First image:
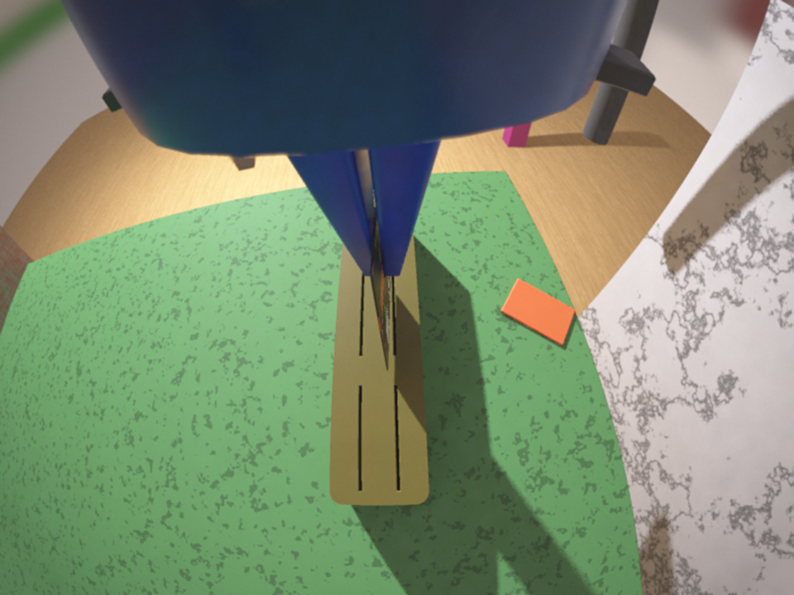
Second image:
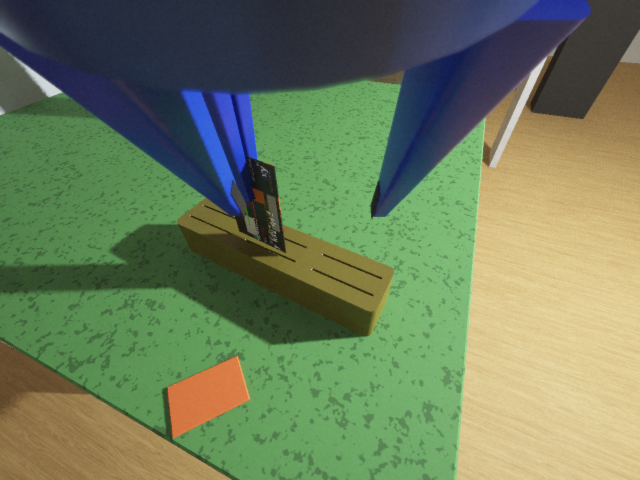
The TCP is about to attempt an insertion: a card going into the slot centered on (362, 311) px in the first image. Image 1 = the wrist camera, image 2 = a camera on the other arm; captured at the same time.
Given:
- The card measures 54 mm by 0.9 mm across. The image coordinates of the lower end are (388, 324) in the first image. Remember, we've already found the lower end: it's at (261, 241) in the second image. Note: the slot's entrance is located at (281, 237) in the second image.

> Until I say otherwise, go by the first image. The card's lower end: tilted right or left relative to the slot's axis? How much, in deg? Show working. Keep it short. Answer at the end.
Lower end at (388, 324)
50 mm back along its center line: (382, 271)
If it were straight, that would be at (385, 271)
The difference has a component of 2.8 px left
At about 2.37 px/mm, that's 2.8 / 2.37 = 1.2 mm
Its upper end leans asin(1.2 / 50) = 1° that way, so its lower end points right
Answer: 1 degree right
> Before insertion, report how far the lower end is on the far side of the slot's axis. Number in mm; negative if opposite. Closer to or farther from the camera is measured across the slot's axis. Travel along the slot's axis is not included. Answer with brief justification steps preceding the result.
The first image: lower end at (388, 324), slot at (362, 311)
The second image: lower end at (261, 241), slot at (281, 237)
Let g be the gap along the axis, d the offset away from the first image's camera, and s the offset to the right in the first image
s ≈ 14.0 mm
In the first image it looks -9.7 mm out along the axis: 0.49 g + 0.87 d - 0.07 s = -9.7
In the second image it looks -1.2 mm out along the axis: 0.71 g - 0.39 d - 0.59 s = -1.2
Solving: g = 3.4 mm, d = -11.9 mm
Answer: -11.9
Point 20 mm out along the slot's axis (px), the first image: (358, 293)
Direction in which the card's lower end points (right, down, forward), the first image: [0.03, 0.52, 0.85]
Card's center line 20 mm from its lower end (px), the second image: (258, 225)
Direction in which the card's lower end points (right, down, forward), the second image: [0.01, 0.72, 0.70]
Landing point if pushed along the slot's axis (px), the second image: (262, 244)
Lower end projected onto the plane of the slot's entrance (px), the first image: (388, 326)
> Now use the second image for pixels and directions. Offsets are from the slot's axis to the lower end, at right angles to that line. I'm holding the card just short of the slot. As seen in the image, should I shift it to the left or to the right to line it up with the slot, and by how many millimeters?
To the right, 17.9 mm
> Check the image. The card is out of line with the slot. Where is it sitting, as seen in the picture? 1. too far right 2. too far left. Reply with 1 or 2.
2
